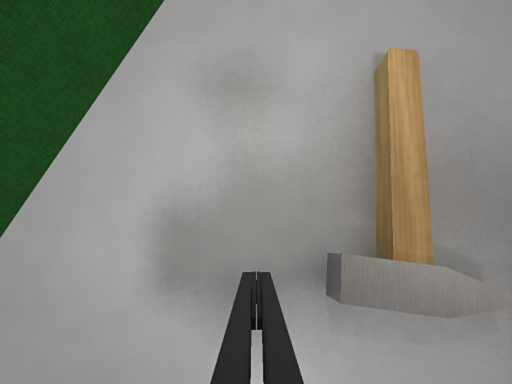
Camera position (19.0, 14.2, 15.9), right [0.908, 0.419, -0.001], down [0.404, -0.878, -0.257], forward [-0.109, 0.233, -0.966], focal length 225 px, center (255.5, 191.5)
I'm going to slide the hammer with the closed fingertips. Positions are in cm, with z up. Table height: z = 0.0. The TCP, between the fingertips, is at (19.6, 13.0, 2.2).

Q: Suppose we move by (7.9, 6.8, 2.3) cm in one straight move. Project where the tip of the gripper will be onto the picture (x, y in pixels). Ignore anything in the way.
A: (453, 220)

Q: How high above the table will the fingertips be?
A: 4.5 cm

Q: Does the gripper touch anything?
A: No

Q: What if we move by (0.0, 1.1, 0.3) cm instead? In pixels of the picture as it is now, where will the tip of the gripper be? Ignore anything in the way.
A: (264, 259)

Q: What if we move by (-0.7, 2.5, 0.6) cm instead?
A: (263, 231)
